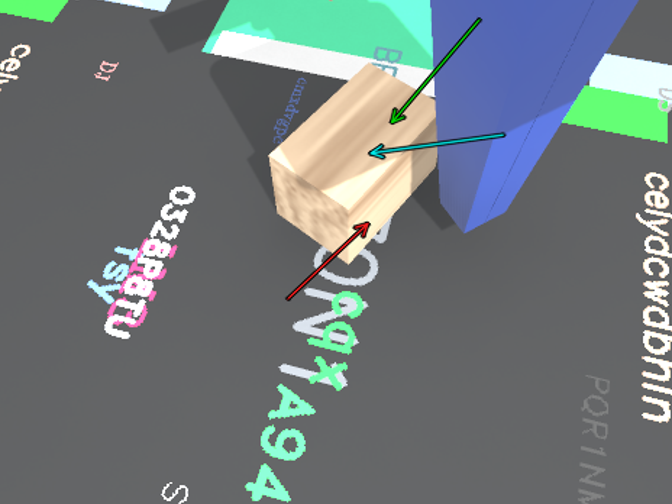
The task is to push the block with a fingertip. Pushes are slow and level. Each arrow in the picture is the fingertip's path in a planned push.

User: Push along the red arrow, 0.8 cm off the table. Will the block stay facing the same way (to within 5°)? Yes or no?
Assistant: No
